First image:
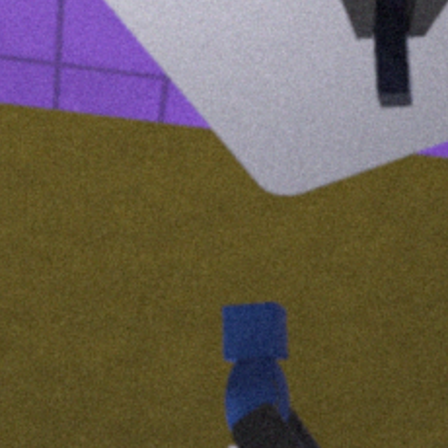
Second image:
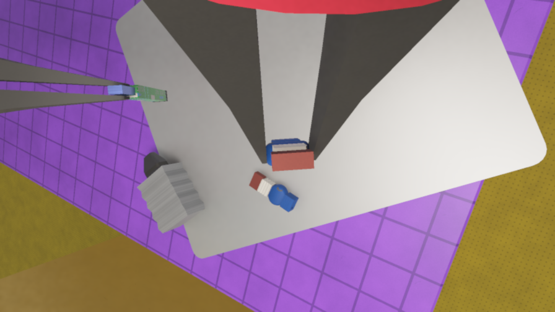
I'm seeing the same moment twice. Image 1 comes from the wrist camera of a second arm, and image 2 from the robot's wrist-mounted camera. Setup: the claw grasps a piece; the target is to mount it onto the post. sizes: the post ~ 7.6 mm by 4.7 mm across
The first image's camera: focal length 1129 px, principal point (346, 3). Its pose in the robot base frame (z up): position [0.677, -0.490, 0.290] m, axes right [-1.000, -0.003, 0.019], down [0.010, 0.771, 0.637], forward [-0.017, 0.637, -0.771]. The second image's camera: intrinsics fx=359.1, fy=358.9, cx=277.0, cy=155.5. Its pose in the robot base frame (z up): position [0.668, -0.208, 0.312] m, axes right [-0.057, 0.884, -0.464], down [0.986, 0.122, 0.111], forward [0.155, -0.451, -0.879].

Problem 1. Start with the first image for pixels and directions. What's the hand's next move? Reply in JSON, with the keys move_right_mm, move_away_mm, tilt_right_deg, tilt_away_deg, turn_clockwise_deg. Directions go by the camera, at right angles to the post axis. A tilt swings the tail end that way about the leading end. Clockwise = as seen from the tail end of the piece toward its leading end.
{"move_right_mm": 25.0, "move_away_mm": -93.7, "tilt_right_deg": -1, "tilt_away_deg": 1, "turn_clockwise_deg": 0}
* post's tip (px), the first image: (395, 100)
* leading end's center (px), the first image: (254, 306)
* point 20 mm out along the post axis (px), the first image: (404, 245)
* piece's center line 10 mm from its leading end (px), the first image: (256, 356)
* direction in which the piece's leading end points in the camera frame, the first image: [-0.07, -0.93, 0.36]
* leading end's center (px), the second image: (285, 149)
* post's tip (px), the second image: (115, 89)
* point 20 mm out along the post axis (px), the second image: (99, 87)
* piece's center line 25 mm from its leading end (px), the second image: (288, 154)
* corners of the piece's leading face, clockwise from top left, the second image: (270, 139), (298, 137), (299, 159), (272, 161)
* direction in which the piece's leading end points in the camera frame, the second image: [-0.03, -0.11, 0.99]
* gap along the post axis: 19.3 mm
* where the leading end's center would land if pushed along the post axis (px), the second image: (282, 145)
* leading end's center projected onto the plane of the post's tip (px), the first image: (252, 215)
